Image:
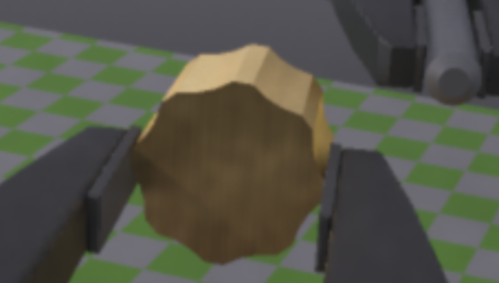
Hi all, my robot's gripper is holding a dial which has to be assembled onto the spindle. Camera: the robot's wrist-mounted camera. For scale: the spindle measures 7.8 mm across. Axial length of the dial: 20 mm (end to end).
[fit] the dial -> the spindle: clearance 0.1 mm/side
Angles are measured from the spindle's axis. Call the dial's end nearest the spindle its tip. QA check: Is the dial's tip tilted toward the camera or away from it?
The tip is tilted 2° away from the camera.
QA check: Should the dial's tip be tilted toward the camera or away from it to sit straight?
The tip should be tilted 2° toward the camera.
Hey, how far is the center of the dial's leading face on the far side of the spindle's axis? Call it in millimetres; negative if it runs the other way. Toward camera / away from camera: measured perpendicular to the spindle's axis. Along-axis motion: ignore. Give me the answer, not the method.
+10.3
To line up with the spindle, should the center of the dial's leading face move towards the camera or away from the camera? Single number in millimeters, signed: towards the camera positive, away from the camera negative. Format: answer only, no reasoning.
+10.3
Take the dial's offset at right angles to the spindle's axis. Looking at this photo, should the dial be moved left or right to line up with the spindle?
It should be moved right.
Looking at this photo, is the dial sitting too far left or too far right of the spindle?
It's sitting too far left.
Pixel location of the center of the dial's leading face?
(247, 128)
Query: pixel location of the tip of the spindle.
(454, 82)
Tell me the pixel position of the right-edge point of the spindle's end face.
(469, 84)
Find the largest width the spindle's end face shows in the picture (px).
31 px
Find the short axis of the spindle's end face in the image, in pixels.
29 px
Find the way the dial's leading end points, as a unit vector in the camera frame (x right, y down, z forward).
[0.00, -0.31, 0.95]
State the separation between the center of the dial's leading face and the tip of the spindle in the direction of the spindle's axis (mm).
0.6 mm
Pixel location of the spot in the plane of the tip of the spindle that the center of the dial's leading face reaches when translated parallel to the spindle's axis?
(247, 127)
